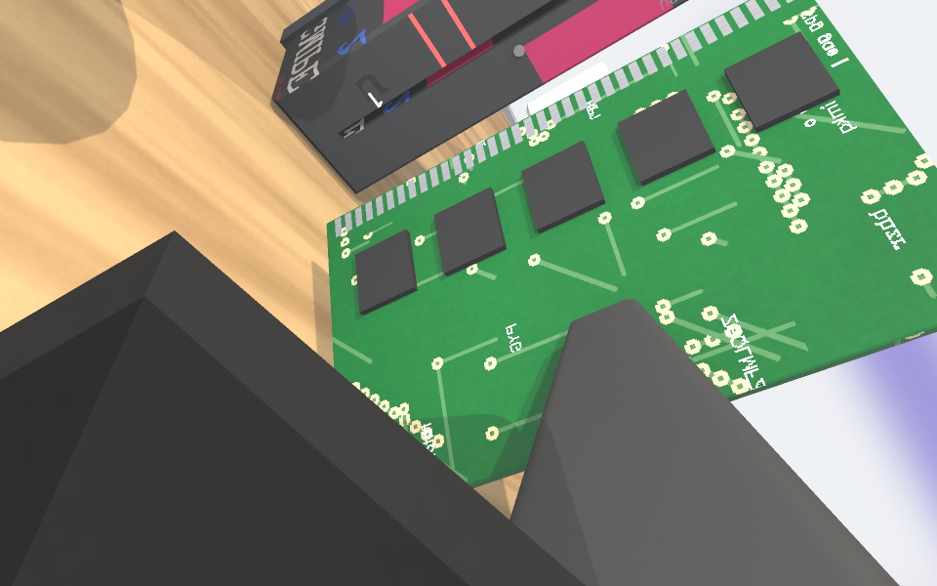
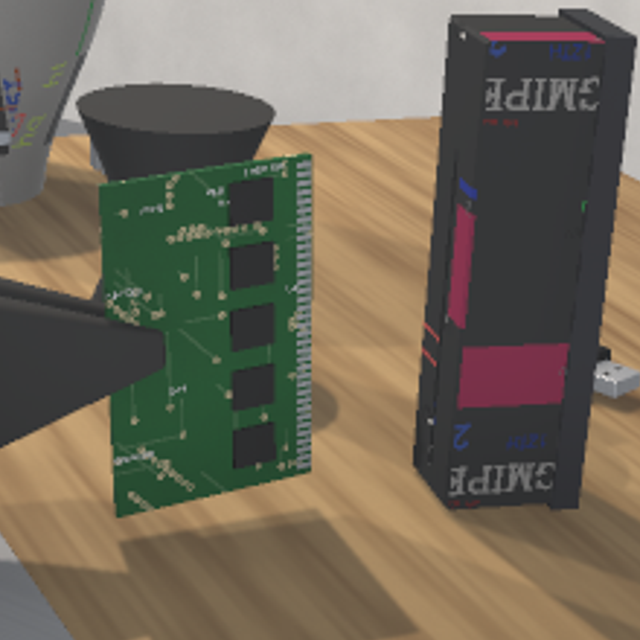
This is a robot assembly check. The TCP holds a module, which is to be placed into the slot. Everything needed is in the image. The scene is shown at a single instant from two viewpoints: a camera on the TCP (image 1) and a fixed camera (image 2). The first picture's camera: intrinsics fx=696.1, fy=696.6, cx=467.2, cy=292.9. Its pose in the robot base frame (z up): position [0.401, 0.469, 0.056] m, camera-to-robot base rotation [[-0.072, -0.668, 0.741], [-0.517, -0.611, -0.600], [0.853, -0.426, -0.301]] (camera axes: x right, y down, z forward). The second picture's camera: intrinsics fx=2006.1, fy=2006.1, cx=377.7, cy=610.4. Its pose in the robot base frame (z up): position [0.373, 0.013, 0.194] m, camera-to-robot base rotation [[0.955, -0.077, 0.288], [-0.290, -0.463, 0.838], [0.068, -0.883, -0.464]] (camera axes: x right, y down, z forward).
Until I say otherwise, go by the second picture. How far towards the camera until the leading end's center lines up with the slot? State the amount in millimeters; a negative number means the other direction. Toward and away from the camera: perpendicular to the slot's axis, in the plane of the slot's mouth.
0
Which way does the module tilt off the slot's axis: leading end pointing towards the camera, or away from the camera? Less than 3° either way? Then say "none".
Away
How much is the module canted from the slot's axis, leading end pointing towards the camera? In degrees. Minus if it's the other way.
-13
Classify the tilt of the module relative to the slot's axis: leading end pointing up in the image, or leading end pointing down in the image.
Up
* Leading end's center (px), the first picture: (534, 117)
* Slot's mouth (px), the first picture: (508, 32)
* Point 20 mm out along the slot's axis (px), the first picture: (523, 83)
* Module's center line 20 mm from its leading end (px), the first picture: (565, 223)
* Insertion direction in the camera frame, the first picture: [-0.07, -0.67, 0.74]
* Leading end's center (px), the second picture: (310, 318)
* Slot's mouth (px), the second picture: (442, 313)
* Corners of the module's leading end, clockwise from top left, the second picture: (309, 159), (312, 161), (312, 466), (308, 463)
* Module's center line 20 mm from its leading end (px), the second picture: (230, 334)
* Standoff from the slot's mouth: 31 mm
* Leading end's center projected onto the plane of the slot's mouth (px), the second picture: (442, 313)
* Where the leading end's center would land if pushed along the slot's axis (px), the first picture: (509, 33)
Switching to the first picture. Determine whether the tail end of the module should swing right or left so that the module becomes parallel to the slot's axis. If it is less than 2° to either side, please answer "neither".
neither
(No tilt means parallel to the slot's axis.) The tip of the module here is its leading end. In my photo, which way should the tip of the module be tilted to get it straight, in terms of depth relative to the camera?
Away from the camera
